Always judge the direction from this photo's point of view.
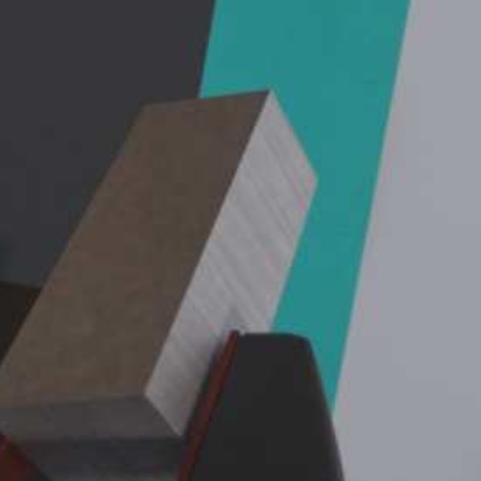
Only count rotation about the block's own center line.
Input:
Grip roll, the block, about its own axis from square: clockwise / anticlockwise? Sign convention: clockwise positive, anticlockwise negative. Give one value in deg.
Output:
-9
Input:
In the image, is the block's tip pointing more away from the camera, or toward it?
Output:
away
